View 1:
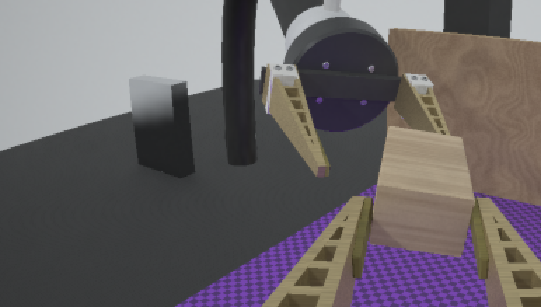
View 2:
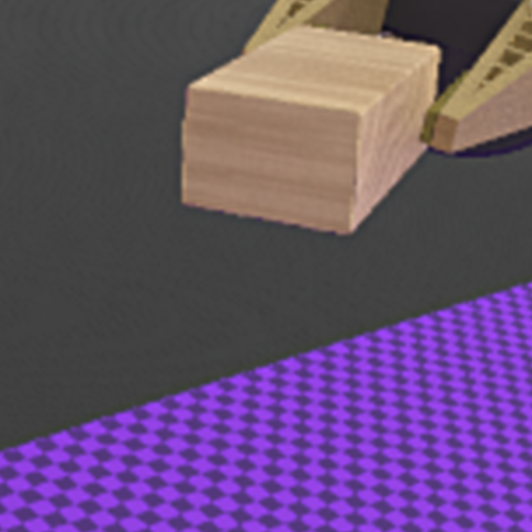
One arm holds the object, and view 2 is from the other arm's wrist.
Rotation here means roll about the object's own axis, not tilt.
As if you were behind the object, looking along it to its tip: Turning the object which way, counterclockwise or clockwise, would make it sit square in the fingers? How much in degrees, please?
Counterclockwise, 9.2°
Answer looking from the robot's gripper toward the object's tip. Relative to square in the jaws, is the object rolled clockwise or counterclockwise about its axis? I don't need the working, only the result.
Clockwise
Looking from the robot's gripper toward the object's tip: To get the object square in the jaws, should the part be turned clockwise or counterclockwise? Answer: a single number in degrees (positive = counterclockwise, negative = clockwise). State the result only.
9.2
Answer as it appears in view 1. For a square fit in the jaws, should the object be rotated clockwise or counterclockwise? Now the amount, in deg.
Counterclockwise, 9.2°
